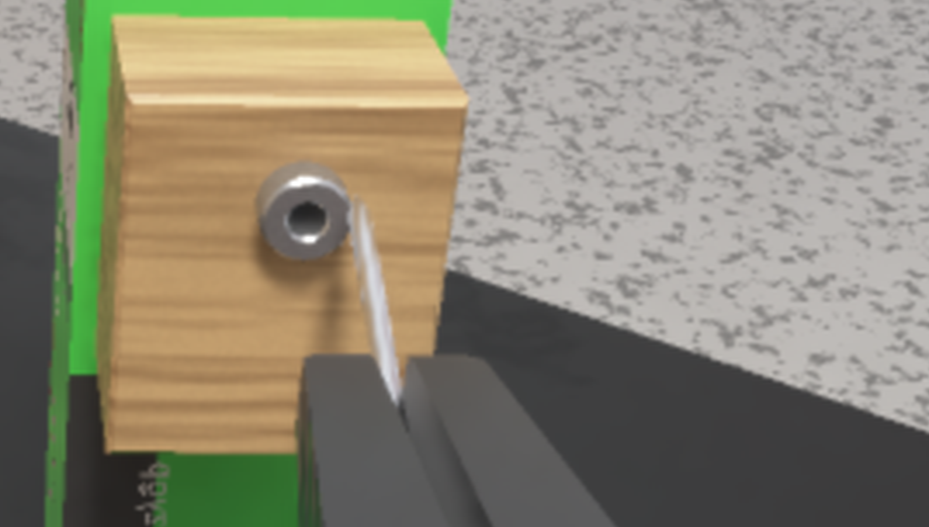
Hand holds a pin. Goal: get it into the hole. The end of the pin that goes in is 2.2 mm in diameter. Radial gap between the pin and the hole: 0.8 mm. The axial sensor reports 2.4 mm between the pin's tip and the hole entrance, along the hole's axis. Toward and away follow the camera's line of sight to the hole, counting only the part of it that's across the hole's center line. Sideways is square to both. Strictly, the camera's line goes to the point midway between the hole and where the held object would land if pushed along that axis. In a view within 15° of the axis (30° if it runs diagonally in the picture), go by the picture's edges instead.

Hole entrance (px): (307, 221)
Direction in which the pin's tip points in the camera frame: [0.07, -0.56, 0.83]
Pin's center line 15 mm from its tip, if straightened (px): (389, 273)
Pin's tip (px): (356, 195)
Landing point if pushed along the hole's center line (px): (352, 183)
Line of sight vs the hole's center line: 29°
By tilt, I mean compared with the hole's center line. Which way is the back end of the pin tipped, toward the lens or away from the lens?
Away from the lens
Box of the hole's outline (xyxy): [288, 204, 327, 238]
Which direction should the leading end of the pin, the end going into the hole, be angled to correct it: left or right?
left
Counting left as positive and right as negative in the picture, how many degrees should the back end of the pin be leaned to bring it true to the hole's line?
-8°
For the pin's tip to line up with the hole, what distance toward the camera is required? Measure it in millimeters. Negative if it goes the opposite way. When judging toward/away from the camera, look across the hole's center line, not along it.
-2.3
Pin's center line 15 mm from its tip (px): (372, 295)
